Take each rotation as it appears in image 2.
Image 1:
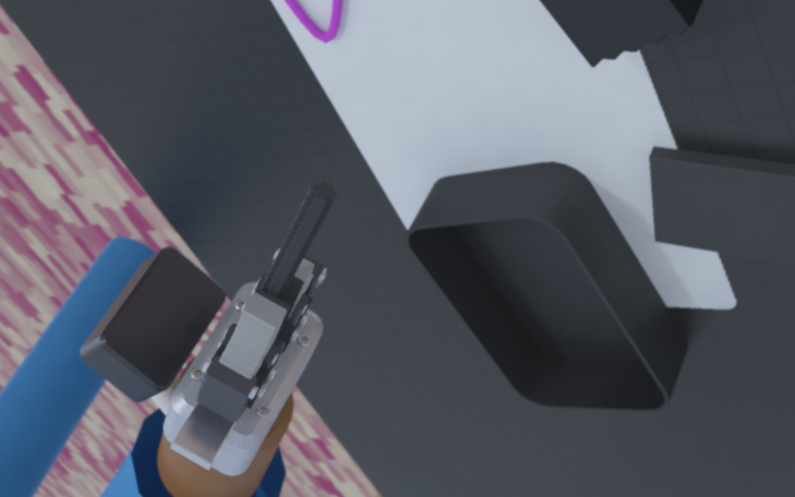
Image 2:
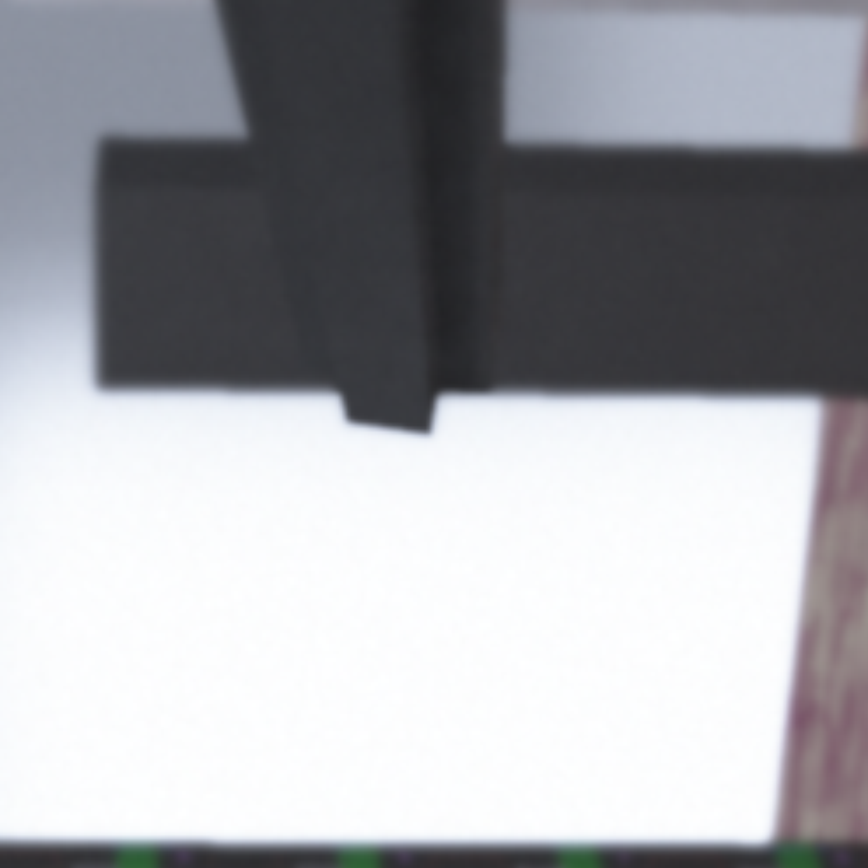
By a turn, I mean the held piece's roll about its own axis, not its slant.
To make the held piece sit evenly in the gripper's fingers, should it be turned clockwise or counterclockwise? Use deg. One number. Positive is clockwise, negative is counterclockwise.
-10
